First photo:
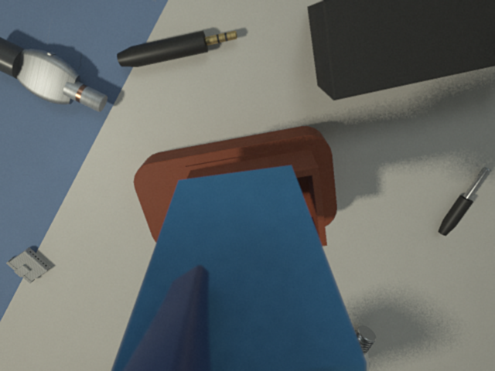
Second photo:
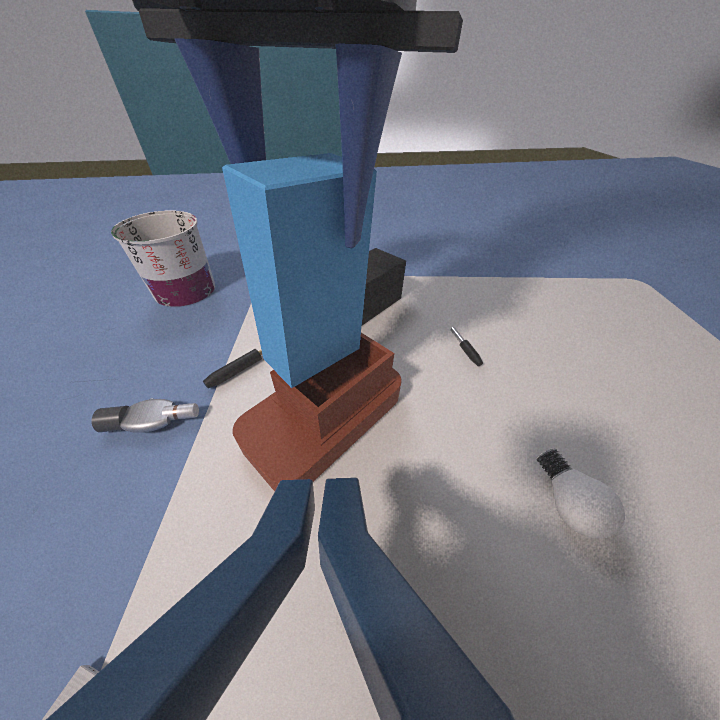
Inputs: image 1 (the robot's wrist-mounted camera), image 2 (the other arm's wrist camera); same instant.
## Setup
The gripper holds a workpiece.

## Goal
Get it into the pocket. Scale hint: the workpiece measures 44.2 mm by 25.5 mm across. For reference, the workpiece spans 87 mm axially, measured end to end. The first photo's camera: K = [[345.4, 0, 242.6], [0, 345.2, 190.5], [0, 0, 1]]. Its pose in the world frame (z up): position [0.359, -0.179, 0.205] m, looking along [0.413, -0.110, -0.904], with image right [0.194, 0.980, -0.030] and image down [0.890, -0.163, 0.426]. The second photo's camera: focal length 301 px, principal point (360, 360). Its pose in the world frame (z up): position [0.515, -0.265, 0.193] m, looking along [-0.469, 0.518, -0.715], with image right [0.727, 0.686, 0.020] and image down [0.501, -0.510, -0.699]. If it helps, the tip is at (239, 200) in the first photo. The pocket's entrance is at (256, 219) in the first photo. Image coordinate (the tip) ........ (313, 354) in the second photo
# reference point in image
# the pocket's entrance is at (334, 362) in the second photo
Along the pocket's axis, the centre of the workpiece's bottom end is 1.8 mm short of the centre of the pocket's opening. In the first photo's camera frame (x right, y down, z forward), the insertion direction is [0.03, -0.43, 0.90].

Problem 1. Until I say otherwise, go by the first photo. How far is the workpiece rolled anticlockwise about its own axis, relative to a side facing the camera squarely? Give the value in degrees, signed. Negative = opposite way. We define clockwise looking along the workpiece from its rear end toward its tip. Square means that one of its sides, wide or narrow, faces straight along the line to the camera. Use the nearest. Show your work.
Across its tip, its midline runs from (187, 206) to (291, 193)
Square to the camera, that would run from (186, 201) to (291, 199)
So it's rolled about 7° anticlockwise
=> 7
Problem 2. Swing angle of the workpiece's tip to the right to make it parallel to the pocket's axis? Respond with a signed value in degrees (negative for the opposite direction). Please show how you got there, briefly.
Tip at (239, 200)
50 mm back along its center line: (240, 285)
If it were straight, that would be at (231, 282)
The difference has a component of 9.1 px to the right
At about 3.62 px/mm, that's 9.1 / 3.62 = 2.5 mm
Its rear end leans asin(2.5 / 50) = 3° that way, so its tip points to the left
=> 3
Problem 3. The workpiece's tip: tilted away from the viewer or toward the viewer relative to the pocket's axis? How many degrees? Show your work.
Tip at (239, 200)
50 mm back along its center line: (240, 285)
If it were straight, that would be at (231, 282)
The difference has a component of 3.0 px away from the viewer
At about 2.86 px/mm, that's 3.0 / 2.86 = 1.0 mm
Its rear end leans asin(1.0 / 50) = 1° that way, so its tip points toward the viewer
=> toward, 1 degree
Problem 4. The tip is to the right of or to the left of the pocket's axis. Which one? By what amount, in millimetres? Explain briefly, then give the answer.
Tip at (239, 200), pocket at (256, 219)
Gap along the axis ≈ 1.8 mm
Pushed straight in, it lands at (239, 198)
Its miss has a component of 18.0 px to the left
Scale that way ≈ 2.4 px/mm
Offset = 18.0 / 2.4 = 7.5 mm
=> left, 7.5 mm
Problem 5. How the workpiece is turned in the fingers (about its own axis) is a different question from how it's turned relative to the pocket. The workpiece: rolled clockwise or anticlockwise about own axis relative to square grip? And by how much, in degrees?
clockwise, 29 degrees
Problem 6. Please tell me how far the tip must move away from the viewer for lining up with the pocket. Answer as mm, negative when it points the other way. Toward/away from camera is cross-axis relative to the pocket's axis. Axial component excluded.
9.5
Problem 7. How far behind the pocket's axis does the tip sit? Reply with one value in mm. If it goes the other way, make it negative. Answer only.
-9.5
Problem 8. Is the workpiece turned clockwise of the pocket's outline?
Yes.
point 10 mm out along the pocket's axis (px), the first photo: (256, 231)
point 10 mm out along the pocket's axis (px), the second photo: (333, 348)
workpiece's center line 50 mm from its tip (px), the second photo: (308, 269)
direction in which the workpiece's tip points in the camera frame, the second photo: [-0.07, 0.70, 0.71]
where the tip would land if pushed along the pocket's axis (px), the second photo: (313, 357)
